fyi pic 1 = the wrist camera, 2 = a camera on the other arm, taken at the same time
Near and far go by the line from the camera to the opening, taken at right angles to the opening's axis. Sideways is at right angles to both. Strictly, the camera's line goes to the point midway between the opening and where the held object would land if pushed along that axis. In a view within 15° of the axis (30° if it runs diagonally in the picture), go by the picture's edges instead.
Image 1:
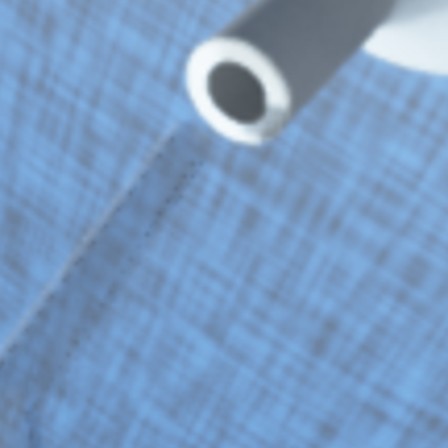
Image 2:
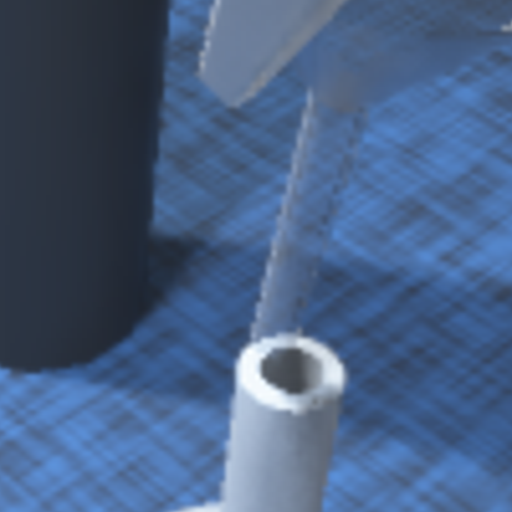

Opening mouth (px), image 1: [236, 93]
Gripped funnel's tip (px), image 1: [190, 140]
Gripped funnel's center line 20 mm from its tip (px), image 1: [106, 259]
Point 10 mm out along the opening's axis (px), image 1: [188, 137]
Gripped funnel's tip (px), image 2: [272, 340]
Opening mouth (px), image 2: [291, 370]
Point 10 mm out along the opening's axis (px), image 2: [301, 309]
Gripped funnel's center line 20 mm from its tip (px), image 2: [305, 224]
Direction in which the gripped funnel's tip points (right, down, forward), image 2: [-0.06, 0.66, 0.75]
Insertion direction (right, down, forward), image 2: [0.01, 0.75, 0.66]
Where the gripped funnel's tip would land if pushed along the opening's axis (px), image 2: [267, 380]
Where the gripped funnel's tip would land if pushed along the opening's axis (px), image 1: [221, 111]

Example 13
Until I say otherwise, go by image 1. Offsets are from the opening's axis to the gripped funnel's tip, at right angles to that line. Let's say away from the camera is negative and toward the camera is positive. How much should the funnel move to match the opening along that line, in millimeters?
+3.6 mm

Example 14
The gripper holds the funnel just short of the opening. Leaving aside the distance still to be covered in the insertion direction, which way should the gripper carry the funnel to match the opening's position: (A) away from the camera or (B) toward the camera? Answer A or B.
B

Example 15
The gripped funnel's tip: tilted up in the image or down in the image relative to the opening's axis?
Up

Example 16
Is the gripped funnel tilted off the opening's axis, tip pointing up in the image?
Yes

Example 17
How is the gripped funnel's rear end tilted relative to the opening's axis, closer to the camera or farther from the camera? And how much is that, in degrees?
1° closer

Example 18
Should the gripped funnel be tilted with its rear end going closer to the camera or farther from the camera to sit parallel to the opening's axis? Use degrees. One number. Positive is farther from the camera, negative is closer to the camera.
1

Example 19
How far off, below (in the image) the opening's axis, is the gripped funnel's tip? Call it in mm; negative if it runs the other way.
0.3
